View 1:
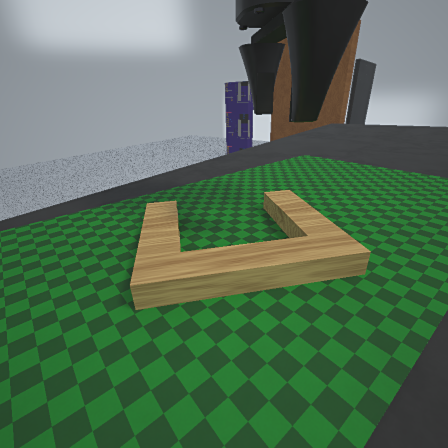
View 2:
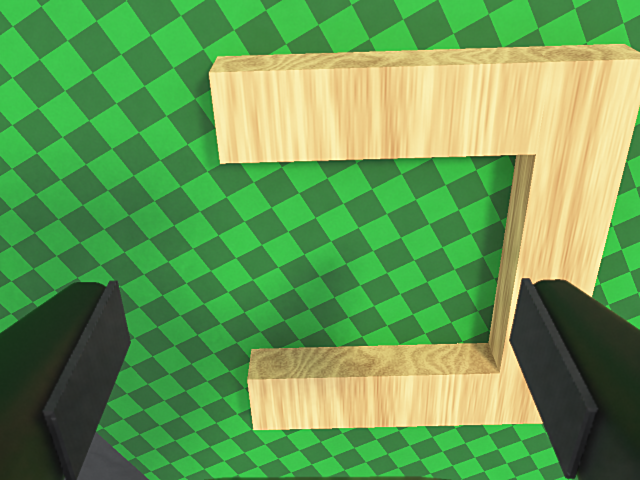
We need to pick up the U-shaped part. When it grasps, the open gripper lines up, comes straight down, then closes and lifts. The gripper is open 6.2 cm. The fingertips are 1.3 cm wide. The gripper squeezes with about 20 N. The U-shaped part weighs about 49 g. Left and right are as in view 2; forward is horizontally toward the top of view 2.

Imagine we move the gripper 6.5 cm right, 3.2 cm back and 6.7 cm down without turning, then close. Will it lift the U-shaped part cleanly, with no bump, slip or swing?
Yes.
